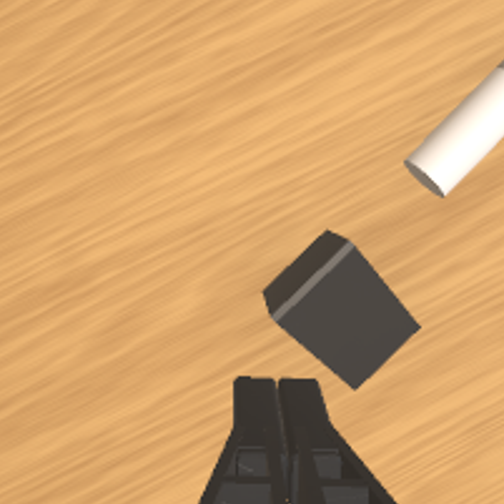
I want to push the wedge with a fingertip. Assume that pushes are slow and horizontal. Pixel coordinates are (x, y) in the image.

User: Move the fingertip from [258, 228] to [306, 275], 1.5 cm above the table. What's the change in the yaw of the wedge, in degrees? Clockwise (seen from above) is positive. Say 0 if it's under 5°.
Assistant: 0
